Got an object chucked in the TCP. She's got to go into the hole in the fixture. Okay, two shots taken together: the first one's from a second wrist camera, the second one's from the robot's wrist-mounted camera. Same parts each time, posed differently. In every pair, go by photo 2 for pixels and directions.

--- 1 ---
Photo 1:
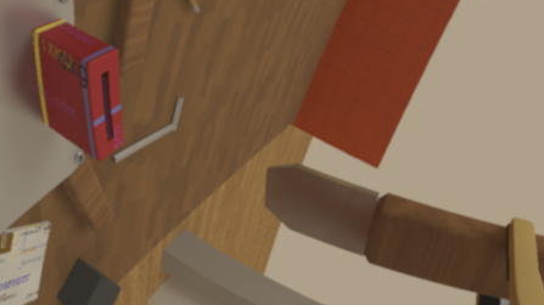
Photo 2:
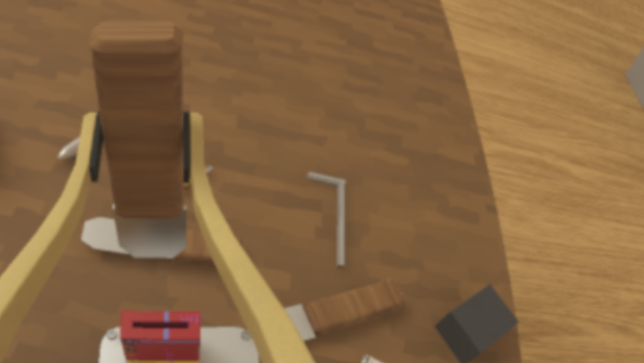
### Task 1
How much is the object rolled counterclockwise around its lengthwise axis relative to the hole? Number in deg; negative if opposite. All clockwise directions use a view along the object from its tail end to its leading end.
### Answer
0
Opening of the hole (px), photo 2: [160, 325]

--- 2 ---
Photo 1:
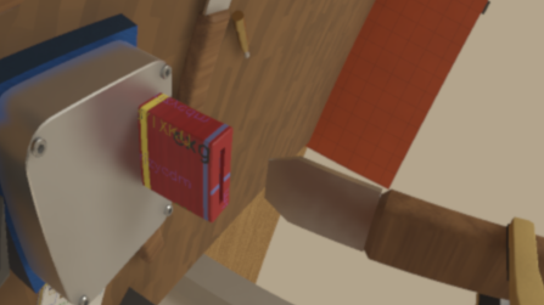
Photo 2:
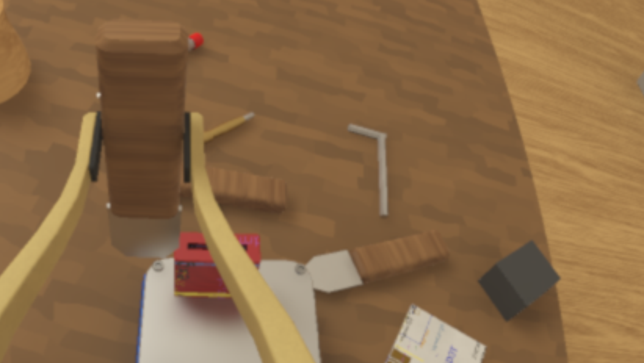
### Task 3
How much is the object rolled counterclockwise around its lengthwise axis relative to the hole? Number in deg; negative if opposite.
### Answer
2
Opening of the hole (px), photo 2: [217, 246]

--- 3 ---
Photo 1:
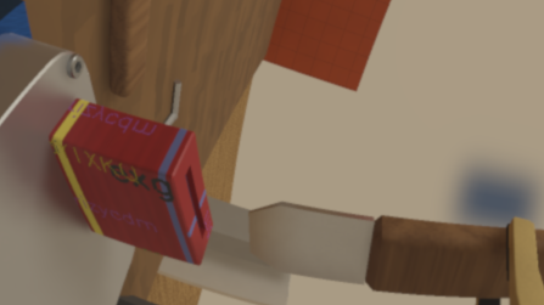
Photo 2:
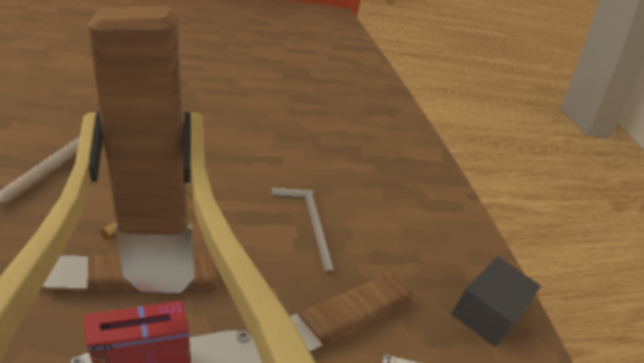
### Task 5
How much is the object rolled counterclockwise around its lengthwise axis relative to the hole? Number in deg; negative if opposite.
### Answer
-14
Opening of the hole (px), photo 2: [135, 322]
